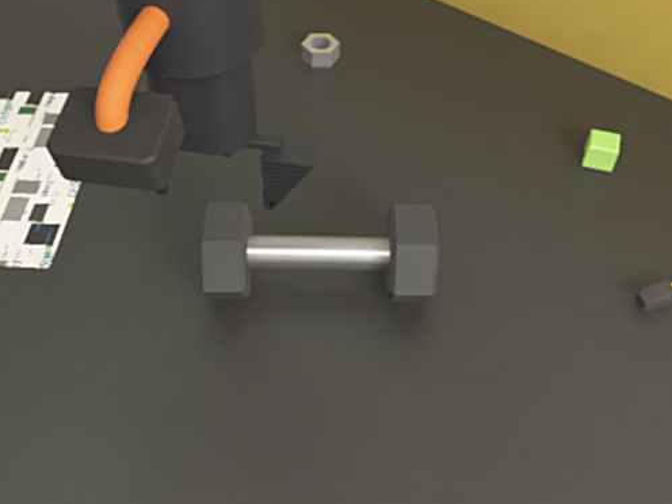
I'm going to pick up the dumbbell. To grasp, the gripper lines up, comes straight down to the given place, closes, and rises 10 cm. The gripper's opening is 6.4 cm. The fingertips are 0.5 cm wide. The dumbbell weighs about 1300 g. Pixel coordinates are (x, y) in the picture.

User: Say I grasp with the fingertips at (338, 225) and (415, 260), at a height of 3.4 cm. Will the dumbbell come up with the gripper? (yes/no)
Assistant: no
